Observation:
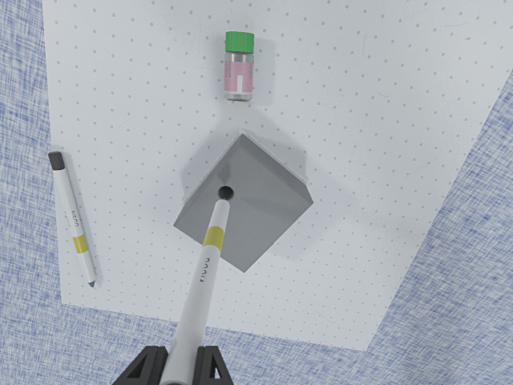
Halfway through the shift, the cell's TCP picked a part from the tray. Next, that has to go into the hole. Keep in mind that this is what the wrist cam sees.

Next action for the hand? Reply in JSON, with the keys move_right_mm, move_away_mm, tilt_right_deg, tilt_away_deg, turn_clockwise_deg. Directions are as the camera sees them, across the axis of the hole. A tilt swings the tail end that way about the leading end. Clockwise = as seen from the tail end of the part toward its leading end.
{"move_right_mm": 0.1, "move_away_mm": 0.3, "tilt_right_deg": 0, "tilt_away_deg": 0, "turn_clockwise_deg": 0}
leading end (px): (224, 198)
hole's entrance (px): (225, 193)
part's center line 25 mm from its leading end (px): (220, 215)
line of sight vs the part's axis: 25°
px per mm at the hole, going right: 1.4
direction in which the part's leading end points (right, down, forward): [0.00, -0.39, 0.92]
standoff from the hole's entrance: 10.0 mm
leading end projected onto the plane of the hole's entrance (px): (225, 193)
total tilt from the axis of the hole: 0°
